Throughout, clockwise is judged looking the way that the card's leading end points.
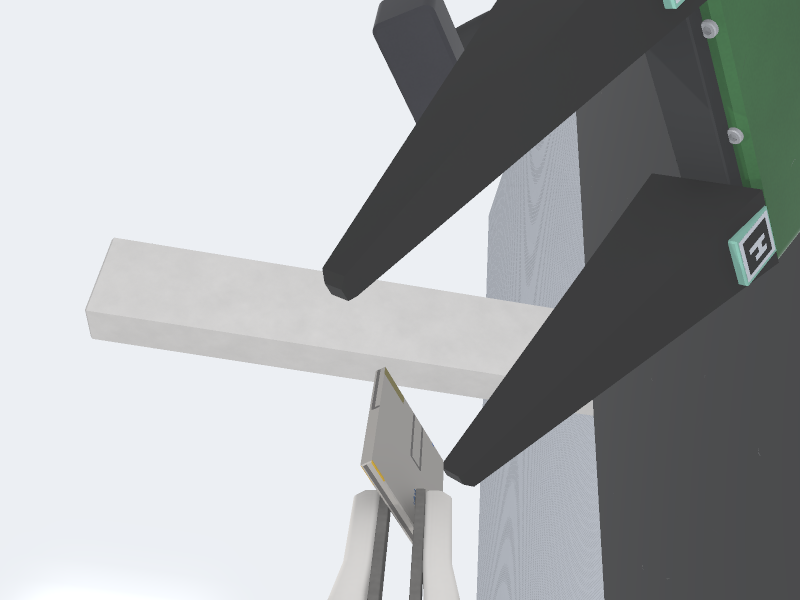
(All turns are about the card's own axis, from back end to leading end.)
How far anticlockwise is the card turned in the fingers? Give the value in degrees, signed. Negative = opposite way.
27
